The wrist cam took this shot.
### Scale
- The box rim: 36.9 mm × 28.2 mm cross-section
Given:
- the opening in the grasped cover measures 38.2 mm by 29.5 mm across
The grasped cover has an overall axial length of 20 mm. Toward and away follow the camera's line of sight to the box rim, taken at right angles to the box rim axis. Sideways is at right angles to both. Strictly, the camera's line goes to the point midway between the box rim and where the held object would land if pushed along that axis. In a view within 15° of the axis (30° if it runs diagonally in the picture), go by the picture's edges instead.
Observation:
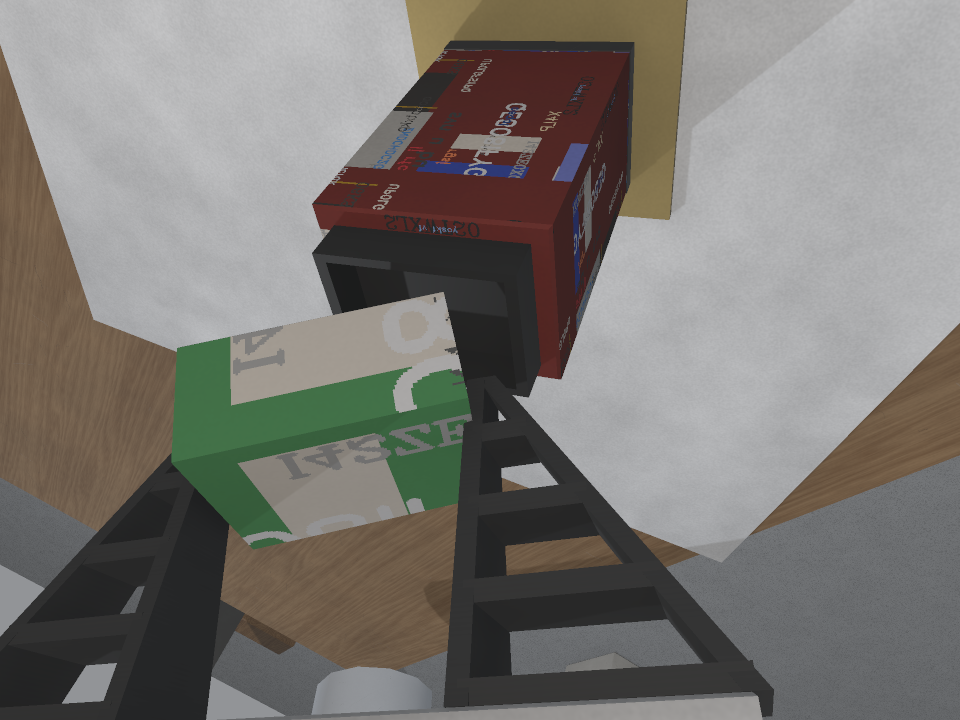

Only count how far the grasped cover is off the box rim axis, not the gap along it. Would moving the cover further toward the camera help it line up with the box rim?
Yes
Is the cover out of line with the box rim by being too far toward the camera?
No
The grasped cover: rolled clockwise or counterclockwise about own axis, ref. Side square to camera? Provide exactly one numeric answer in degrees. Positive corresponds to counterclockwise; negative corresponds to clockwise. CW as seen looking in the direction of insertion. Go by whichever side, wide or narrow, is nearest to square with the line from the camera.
10
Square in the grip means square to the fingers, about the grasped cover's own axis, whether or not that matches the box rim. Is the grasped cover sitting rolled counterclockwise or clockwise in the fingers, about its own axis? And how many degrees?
Clockwise, 14 degrees
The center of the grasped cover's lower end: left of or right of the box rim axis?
Left
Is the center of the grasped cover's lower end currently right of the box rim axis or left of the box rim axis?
Left
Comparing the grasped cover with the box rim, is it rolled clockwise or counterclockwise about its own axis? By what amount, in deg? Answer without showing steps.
Clockwise, 3 degrees
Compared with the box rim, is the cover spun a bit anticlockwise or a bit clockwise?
clockwise
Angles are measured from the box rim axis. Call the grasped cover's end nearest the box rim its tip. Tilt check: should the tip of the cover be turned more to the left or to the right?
right
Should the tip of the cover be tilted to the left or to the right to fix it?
The tip should be tilted to the right.
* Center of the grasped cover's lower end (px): x=337, y=377
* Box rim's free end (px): x=423, y=327
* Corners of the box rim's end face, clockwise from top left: x=311, y=253, x=516, y=275, x=528, y=397, x=351, y=368
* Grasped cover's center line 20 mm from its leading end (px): x=348, y=480
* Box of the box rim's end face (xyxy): [311, 253, 528, 397]
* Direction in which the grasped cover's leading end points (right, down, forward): [-0.20, -0.80, 0.57]
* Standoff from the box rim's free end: 13.6 mm
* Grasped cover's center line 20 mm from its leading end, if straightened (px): x=280, y=468
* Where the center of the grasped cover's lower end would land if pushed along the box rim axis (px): x=370, y=325
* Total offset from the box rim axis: 11.1 mm
